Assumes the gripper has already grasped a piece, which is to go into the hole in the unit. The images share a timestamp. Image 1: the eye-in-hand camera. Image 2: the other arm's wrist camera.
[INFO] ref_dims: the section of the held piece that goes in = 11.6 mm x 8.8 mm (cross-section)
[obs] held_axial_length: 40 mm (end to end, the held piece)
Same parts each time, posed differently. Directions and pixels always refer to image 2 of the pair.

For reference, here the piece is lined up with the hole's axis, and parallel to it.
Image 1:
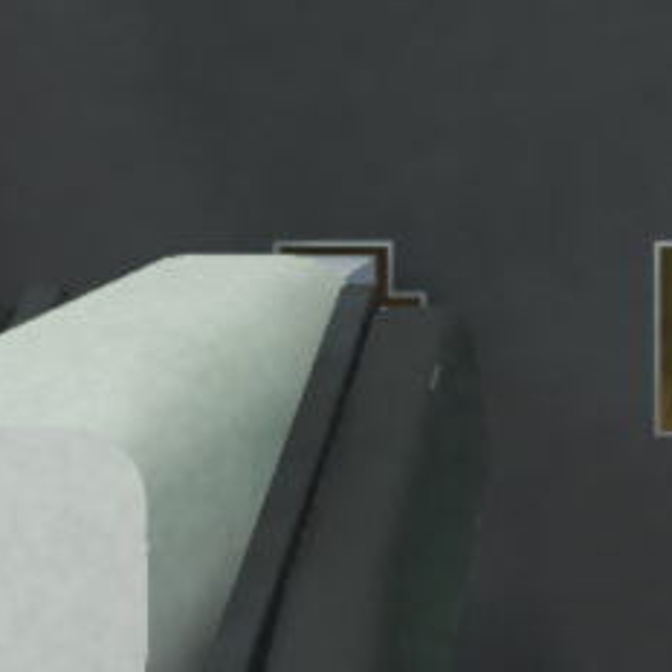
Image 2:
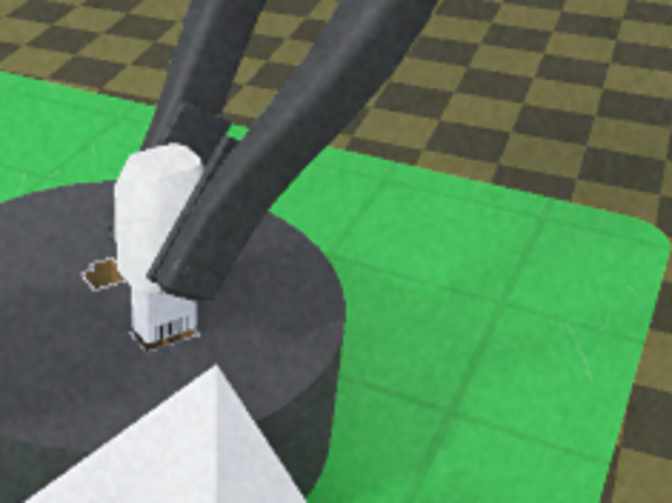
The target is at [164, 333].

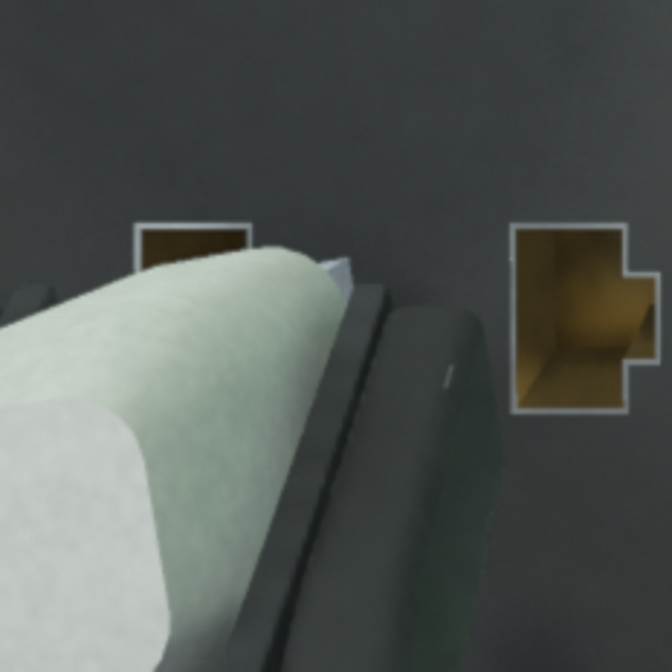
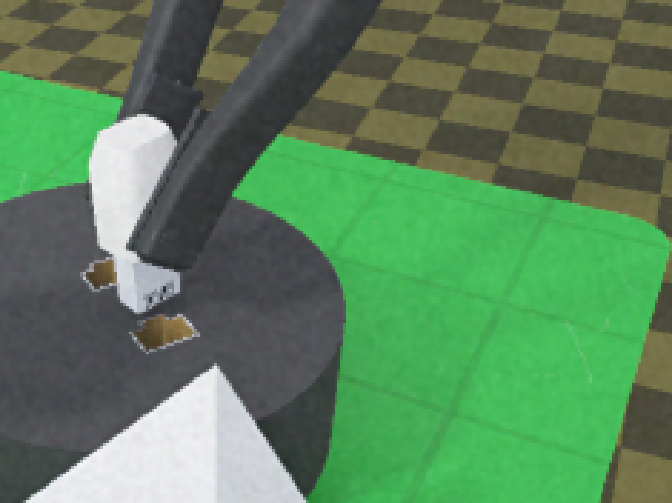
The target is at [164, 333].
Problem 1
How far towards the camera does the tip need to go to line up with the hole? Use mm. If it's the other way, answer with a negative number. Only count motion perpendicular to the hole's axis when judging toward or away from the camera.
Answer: 8.7
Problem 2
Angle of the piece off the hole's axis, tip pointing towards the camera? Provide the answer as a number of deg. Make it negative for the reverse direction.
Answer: 0
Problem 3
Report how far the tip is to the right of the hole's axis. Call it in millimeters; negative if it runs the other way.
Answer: -2.9
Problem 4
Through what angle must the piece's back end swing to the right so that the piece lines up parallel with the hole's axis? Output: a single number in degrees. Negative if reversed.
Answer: 4
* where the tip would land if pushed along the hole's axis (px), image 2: [150, 309]
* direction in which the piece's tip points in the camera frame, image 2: [0.10, 0.81, 0.58]
